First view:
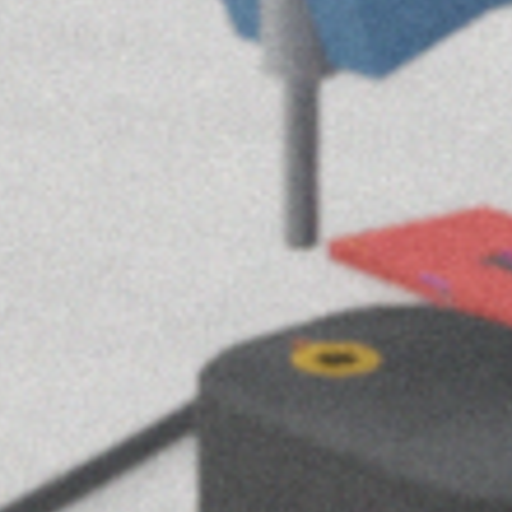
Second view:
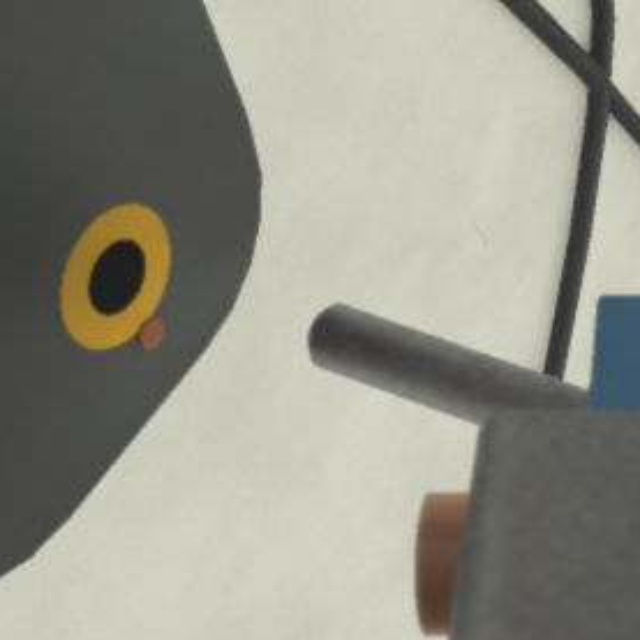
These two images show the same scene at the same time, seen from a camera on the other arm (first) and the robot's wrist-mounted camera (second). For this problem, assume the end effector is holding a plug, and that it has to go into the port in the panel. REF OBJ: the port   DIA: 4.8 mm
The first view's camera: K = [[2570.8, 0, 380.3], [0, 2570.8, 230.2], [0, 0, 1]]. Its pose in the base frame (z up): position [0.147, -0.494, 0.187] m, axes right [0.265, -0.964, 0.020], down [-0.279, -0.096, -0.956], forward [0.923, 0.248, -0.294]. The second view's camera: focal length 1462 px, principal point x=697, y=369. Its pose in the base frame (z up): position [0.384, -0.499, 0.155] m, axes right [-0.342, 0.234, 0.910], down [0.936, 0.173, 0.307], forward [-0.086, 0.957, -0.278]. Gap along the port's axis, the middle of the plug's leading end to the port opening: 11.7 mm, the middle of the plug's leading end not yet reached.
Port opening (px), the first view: x=336, y=358
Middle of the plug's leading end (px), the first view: x=300, y=247
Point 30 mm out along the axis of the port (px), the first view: x=340, y=70
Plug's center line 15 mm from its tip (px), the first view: x=301, y=102
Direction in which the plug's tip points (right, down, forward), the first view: [-0.02, 0.96, 0.29]
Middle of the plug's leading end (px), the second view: x=321, y=332
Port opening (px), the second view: x=117, y=277
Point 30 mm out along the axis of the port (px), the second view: x=570, y=441
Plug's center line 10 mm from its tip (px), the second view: x=469, y=385
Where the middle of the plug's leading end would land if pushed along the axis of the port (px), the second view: x=159, y=274
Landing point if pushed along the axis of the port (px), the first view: x=299, y=358
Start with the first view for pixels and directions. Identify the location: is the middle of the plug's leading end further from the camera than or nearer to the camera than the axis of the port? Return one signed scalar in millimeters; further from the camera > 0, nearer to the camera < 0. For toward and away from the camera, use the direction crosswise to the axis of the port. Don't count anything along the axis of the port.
0.0
